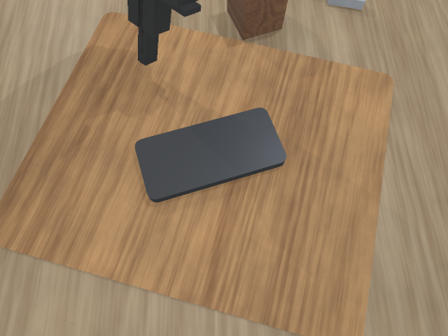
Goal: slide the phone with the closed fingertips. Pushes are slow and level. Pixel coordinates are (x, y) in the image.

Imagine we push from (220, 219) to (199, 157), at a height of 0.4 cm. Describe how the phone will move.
It slides, and turns clockwise by about 15° (seen from above).
